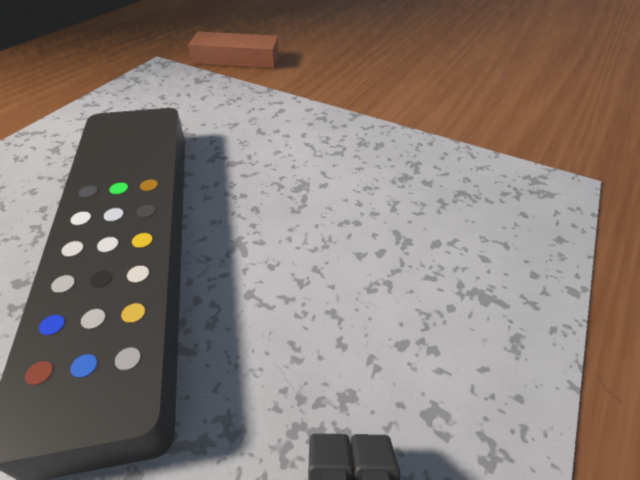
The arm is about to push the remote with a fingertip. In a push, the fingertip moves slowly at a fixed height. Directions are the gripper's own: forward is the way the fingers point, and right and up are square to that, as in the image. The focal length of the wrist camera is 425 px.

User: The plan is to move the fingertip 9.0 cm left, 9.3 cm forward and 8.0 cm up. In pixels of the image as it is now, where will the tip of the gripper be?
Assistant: [149, 168]

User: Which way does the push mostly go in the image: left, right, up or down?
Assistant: up

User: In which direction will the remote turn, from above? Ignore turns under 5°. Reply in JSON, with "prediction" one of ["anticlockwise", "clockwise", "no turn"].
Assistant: {"prediction": "anticlockwise"}

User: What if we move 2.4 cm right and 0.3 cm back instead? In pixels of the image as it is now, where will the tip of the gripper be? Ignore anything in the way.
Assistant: [441, 459]
